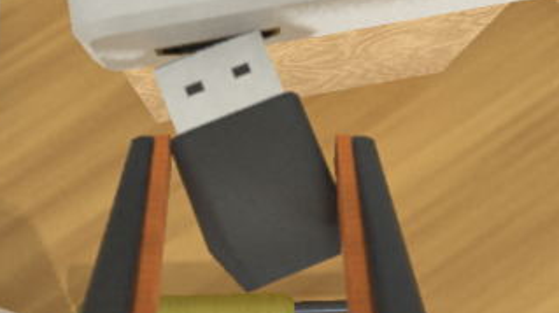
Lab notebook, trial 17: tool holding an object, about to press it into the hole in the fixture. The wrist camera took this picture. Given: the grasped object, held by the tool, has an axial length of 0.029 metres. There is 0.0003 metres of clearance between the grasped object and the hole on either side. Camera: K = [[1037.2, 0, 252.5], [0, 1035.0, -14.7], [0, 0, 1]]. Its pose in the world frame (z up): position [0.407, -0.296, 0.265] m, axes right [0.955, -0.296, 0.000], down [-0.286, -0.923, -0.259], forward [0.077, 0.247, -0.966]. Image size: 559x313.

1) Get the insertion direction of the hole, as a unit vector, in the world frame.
[0.12, 0.99, 0.00]
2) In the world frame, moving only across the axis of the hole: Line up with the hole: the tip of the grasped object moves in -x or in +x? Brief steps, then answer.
Move right ≈ 1.7 mm, along [0.99, -0.12, 0.00]
Move away from the camera ≈ 3.5 mm, along [0.00, 0.00, -1.00]
x: 1.7 × 0.99 + 3.5 × 0.0 = 1.7 mm
Final answer: +x
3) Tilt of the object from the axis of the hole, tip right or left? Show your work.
Tip at (206, 51)
20 mm back along its center line: (265, 201)
If it were straight, that would be at (233, 210)
The difference has a component of 32.9 px right
At about 8.24 px/mm, that's 32.9 / 8.24 = 4.0 mm
Its rear end leans asin(4.0 / 20) = 12° that way, so its tip points left
Final answer: left
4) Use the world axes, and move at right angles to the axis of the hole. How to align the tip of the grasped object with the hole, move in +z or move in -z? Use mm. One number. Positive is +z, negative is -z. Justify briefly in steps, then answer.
Move right ≈ 1.7 mm, along [0.99, -0.12, 0.00]
Move away from the camera ≈ 3.5 mm, along [0.00, 0.00, -1.00]
z: 1.7 × 0.0 + 3.5 × -1.0 = -3.5 mm
Final answer: -3.5
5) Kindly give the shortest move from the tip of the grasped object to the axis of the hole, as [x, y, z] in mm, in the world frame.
[1.7, -0.2, -3.5]
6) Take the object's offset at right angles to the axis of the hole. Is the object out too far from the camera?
No
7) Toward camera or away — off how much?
3.5 mm toward the camera.
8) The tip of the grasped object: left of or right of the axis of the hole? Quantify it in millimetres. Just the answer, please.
left, 1.7 mm
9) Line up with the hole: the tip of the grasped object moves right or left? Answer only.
right
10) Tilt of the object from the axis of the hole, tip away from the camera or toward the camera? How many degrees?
0°
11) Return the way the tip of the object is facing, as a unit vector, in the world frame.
[-0.08, 1.00, 0.01]
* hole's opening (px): (218, 43)
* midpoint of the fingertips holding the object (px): (252, 147)
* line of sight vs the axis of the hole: 78°
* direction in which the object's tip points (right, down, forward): [-0.37, -0.90, 0.23]
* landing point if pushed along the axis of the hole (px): (204, 40)
